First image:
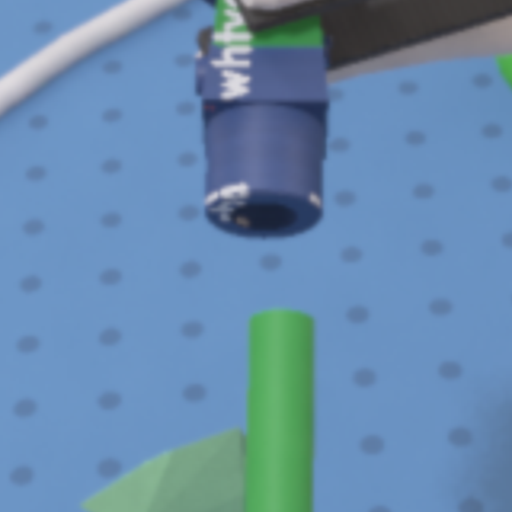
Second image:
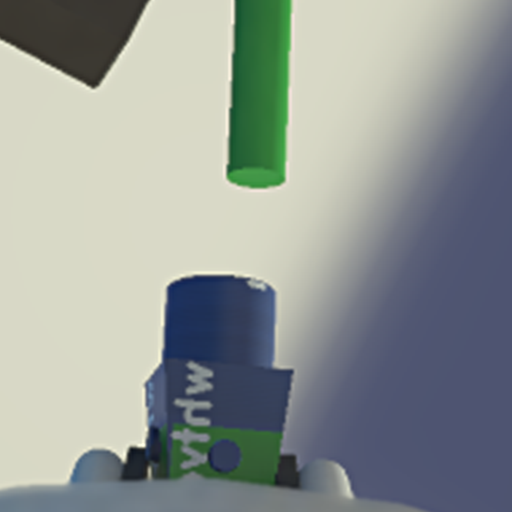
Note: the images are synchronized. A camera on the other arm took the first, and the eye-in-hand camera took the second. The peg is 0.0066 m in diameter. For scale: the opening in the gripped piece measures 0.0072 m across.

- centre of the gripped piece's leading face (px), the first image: (263, 216)
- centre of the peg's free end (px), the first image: (282, 321)
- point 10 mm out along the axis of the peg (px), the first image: (283, 229)
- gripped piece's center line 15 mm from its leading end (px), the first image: (266, 87)
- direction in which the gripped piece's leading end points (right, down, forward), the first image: [-0.02, 0.92, -0.39]
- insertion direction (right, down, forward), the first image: [-0.02, 0.92, -0.39]
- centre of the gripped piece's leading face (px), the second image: (221, 289)
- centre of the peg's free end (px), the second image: (256, 178)
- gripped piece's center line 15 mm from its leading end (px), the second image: (214, 423)
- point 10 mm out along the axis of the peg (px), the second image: (252, 264)
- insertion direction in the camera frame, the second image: [0.05, -0.95, 0.31]
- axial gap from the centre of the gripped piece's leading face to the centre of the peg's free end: 13 mm
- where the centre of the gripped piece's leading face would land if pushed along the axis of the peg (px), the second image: (226, 181)
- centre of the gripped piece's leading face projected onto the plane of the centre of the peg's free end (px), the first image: (261, 331)

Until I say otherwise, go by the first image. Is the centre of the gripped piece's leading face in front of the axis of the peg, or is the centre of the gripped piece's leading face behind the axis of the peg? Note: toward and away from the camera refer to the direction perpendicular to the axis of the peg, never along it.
behind

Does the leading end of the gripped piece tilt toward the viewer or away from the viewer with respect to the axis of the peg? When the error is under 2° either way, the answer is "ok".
ok

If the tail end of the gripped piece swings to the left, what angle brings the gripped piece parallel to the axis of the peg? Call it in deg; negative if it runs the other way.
0

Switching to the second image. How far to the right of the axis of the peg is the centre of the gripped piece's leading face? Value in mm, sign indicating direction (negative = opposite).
-3

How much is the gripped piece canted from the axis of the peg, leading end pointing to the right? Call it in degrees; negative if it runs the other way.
0
